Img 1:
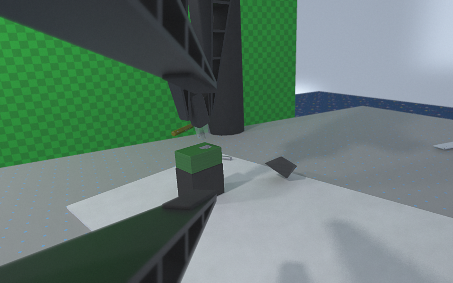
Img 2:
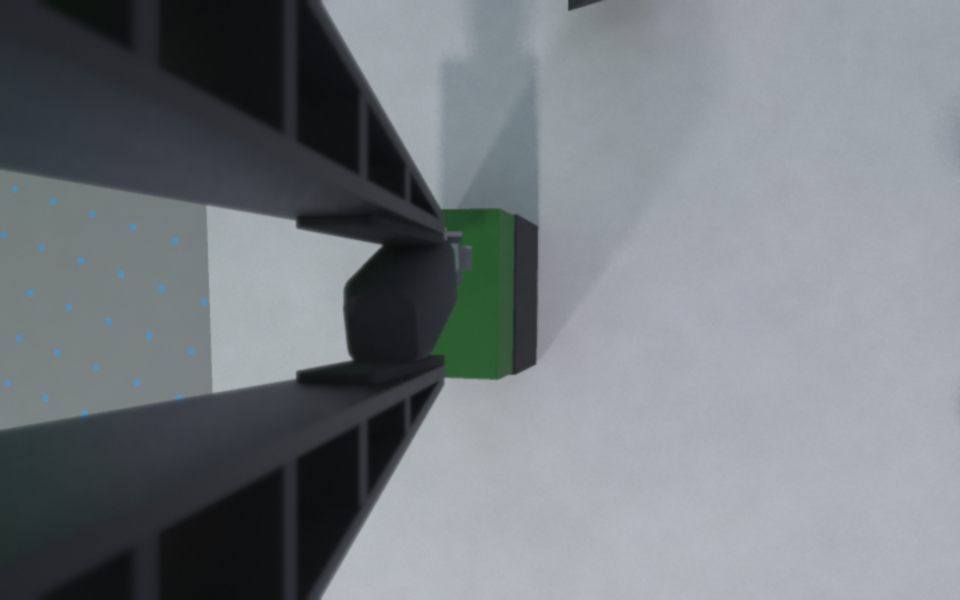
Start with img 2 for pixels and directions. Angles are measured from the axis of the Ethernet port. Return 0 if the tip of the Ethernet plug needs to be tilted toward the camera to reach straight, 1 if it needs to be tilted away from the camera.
0
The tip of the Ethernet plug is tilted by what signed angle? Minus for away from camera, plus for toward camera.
-10°
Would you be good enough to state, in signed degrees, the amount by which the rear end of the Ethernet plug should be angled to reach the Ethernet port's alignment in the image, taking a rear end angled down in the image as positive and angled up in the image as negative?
-16°
